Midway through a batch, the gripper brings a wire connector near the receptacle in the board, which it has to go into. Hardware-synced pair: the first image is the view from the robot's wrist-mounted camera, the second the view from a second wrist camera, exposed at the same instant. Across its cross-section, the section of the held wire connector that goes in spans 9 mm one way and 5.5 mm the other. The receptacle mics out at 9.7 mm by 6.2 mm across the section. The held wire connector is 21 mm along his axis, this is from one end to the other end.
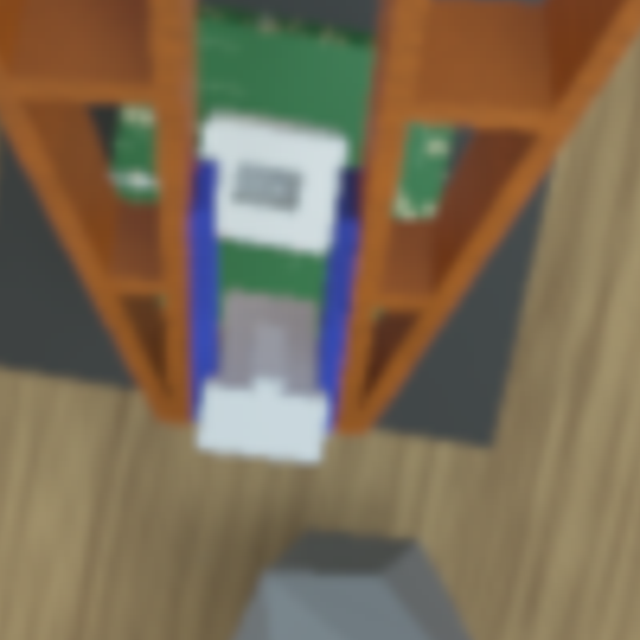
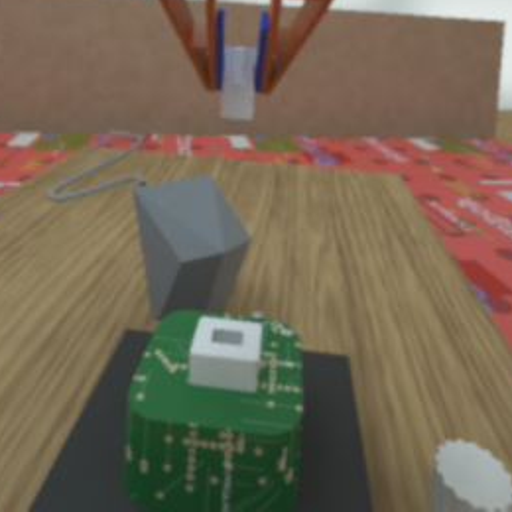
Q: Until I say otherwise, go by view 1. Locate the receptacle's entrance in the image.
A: (267, 187)
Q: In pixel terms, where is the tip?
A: (268, 320)
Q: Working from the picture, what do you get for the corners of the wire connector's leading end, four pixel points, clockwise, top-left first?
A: (226, 289), (317, 300), (310, 350), (220, 339)
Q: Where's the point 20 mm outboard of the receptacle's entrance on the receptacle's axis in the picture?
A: (264, 217)
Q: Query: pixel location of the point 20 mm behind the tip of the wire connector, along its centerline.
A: (262, 420)
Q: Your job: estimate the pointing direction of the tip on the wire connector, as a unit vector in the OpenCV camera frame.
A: [0.00, -0.39, 0.92]
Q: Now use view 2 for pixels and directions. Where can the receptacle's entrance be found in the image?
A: (227, 336)
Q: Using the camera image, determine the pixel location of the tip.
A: (236, 118)
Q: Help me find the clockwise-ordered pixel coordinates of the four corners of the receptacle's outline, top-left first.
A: (213, 328), (245, 331), (242, 346), (209, 342)
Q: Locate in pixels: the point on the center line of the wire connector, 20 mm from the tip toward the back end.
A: (240, 50)
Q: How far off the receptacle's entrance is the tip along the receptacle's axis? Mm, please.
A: 66 mm
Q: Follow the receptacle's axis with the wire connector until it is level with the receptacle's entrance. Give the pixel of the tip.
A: (223, 335)
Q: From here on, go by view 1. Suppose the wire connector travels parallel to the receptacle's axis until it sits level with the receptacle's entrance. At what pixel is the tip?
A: (277, 190)
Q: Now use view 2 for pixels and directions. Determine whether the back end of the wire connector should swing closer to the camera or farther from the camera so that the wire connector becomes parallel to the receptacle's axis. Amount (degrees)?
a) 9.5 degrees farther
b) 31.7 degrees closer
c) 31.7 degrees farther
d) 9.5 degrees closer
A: d
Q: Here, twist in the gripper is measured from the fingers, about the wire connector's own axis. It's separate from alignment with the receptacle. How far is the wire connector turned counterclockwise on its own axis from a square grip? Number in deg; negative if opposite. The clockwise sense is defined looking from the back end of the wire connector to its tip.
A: -3.8
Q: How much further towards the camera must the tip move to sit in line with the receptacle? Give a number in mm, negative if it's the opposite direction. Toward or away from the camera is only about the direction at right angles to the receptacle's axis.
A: 0
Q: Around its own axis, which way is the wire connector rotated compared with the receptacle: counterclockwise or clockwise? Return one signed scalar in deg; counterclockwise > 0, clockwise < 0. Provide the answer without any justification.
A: 2.5
